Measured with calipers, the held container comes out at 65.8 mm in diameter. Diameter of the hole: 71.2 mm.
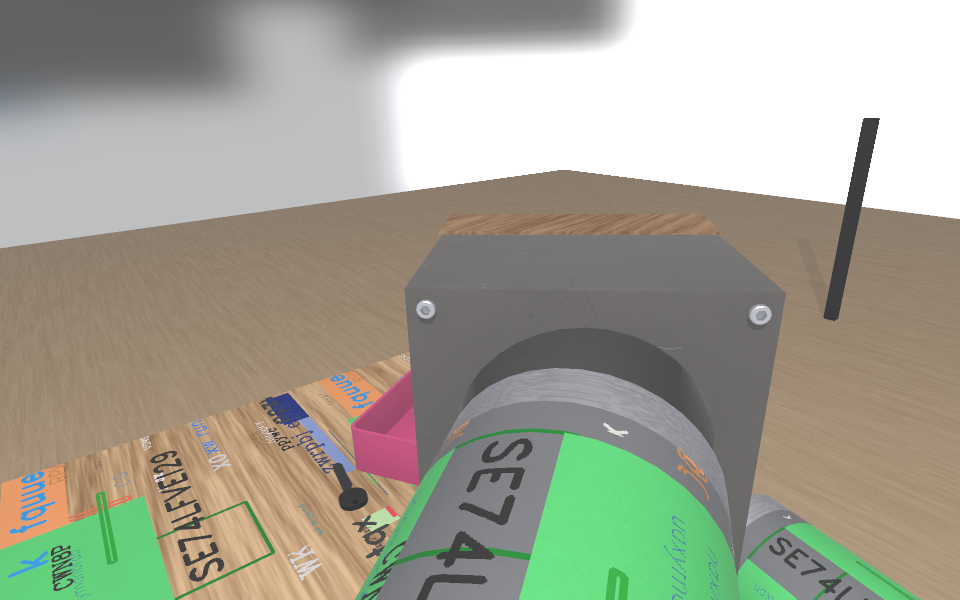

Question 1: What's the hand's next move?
Tilt the held container's tail end 11° right and 3° toward the camera, pivoting on its leading end. Shift the held container 4.6 mm away from the camera. Then guide it straight in.
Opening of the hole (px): (581, 444)
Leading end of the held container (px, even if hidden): (578, 482)
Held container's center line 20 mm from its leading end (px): (564, 547)
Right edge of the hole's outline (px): (713, 438)
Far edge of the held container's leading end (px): (587, 575)
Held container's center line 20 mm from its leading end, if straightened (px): (583, 544)
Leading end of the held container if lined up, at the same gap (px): (586, 498)
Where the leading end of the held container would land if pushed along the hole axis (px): (574, 430)
